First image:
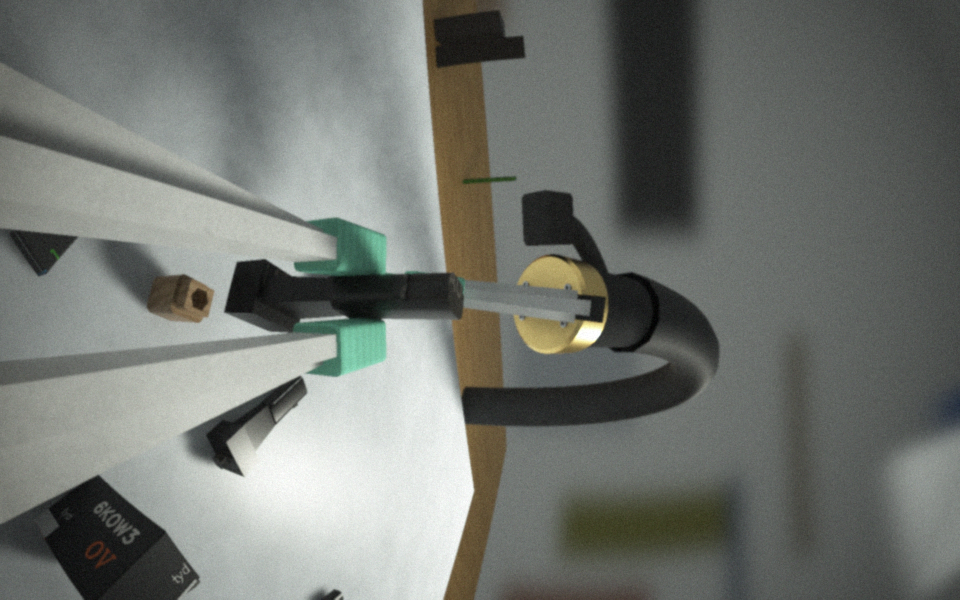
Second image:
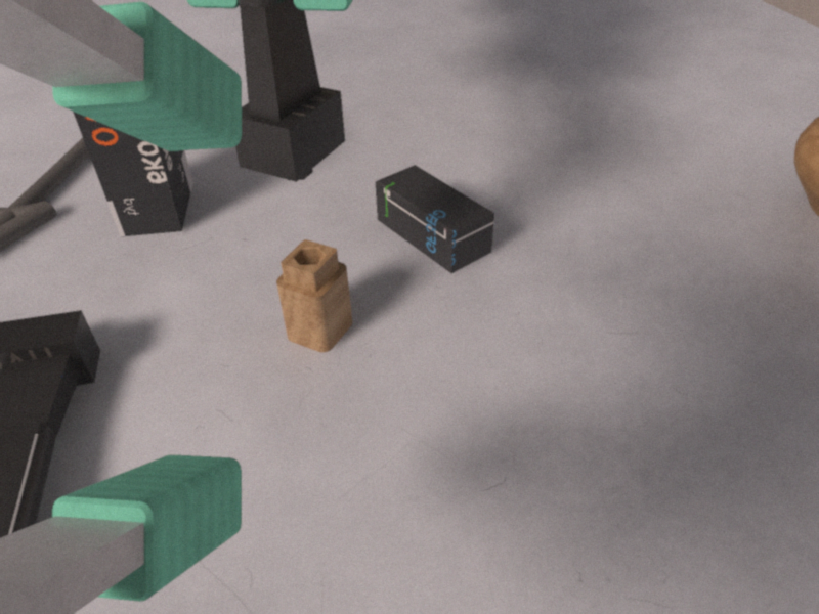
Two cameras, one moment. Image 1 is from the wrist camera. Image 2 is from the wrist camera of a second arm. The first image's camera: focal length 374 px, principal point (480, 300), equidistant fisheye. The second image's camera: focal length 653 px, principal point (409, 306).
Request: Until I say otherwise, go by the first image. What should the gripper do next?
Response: It's lined up and straight, so slide it straight in.
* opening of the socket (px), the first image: (199, 298)
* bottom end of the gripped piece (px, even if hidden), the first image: (242, 298)
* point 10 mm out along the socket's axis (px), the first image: (216, 298)
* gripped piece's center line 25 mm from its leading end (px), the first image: (302, 297)
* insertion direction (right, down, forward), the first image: [-0.98, 0.00, 0.20]
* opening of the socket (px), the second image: (309, 255)
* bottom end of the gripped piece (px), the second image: (296, 173)
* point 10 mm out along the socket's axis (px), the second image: (304, 223)
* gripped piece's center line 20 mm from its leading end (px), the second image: (284, 89)
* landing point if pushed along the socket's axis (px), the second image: (309, 255)
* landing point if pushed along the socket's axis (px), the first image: (199, 298)
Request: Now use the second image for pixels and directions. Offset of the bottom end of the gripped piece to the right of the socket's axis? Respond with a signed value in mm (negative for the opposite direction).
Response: 0
